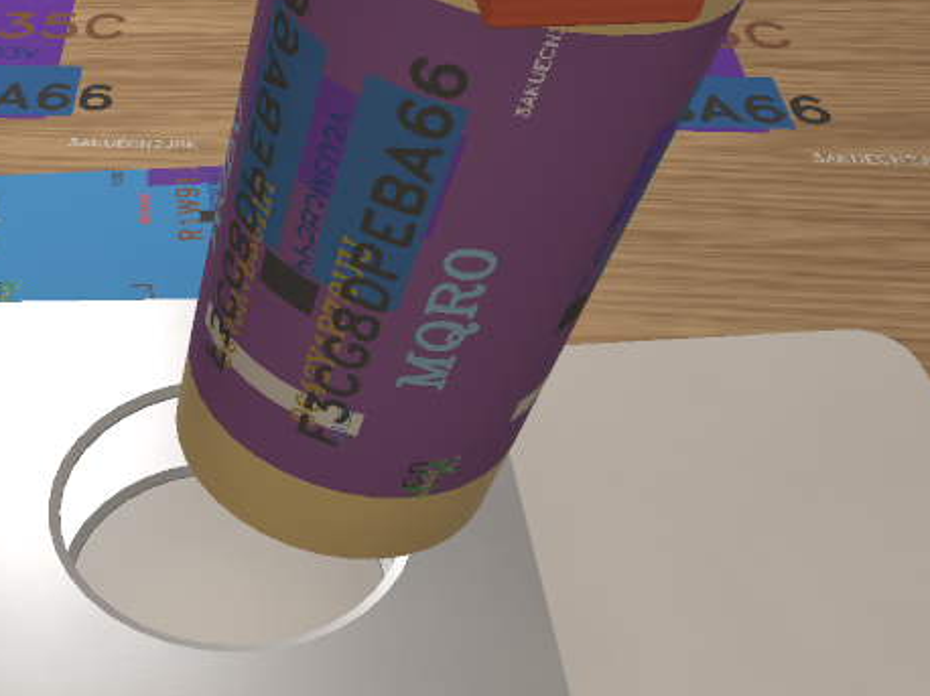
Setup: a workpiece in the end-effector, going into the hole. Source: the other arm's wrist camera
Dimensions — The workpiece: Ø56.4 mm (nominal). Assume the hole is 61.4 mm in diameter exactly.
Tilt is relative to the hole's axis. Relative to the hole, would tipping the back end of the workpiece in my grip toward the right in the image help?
No

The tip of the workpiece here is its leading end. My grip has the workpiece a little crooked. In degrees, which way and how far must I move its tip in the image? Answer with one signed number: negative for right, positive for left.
-9°

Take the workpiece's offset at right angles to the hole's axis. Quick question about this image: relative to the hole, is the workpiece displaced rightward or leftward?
It's displaced rightward.

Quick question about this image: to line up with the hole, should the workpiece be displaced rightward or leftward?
It should be displaced leftward.

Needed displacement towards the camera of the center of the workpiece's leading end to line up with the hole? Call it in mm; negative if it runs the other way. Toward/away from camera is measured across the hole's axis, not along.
10.1

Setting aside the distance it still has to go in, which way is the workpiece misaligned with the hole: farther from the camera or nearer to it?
Farther
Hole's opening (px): (230, 502)
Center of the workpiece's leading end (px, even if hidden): (330, 441)
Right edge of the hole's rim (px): (404, 516)
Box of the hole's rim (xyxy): [60, 386, 404, 640]
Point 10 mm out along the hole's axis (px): (232, 463)
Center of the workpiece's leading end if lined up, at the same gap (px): (231, 475)
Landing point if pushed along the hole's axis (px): (327, 468)
